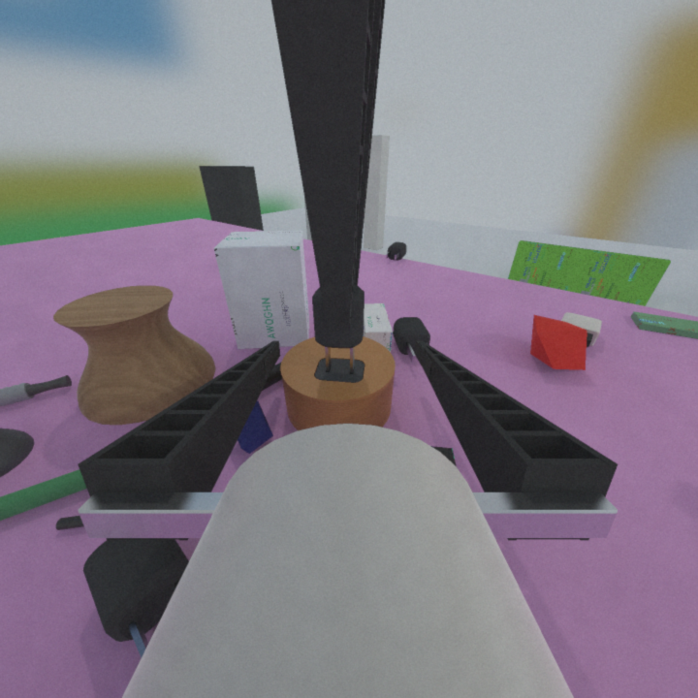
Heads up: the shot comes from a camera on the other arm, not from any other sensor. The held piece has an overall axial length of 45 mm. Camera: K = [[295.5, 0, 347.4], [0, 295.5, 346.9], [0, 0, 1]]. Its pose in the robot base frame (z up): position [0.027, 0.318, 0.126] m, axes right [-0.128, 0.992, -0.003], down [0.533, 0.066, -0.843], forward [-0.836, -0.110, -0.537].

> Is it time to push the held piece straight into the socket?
Yes. It's lined up and straight, so push it straight in.

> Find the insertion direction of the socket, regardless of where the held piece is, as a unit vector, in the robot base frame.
[0.00, 0.00, -1.00]

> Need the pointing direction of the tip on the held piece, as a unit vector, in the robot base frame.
[0.00, 0.00, -1.00]

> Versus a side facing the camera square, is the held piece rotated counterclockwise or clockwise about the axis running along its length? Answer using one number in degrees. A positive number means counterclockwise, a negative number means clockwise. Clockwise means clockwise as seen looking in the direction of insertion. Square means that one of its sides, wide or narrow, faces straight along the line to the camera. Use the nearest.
-9

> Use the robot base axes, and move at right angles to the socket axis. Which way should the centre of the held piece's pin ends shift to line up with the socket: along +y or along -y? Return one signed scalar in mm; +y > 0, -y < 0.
0
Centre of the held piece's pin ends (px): [340, 369]
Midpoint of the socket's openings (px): [340, 369]
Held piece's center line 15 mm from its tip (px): [339, 345]

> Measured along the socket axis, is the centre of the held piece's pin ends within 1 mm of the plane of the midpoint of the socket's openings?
Yes
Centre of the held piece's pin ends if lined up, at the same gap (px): [340, 369]
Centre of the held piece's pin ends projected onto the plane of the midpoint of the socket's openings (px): [340, 369]
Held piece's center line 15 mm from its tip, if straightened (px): [339, 345]
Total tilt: 0°
